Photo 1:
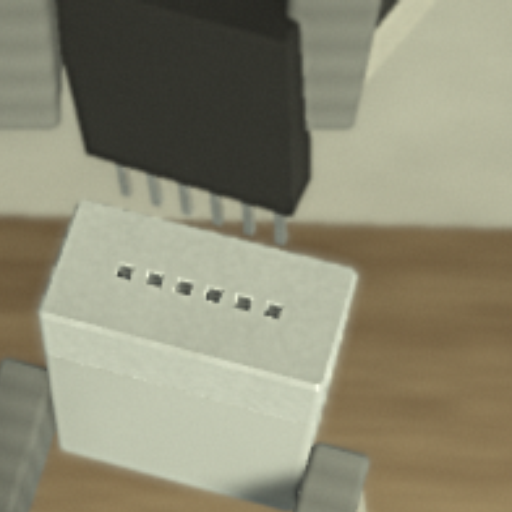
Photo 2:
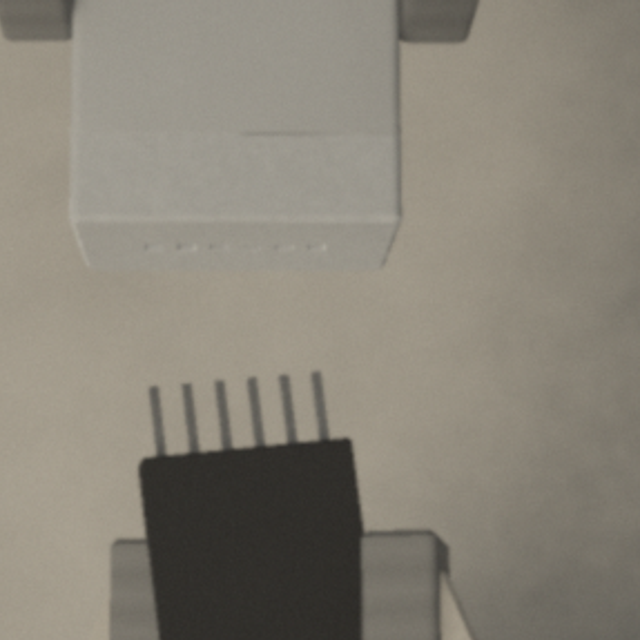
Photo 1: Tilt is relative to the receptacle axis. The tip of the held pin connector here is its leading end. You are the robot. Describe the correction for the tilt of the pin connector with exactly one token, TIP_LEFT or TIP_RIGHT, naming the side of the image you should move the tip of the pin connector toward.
TIP_LEFT
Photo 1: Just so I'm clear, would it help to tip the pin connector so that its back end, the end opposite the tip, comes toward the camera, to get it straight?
Yes
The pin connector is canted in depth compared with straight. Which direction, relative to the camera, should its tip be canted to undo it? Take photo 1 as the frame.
Away from the camera
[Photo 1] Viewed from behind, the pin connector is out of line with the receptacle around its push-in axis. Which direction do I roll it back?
Counterclockwise
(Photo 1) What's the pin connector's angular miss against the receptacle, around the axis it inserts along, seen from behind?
8 degrees clockwise
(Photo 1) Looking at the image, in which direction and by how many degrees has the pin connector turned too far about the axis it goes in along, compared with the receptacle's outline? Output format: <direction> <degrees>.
clockwise 8
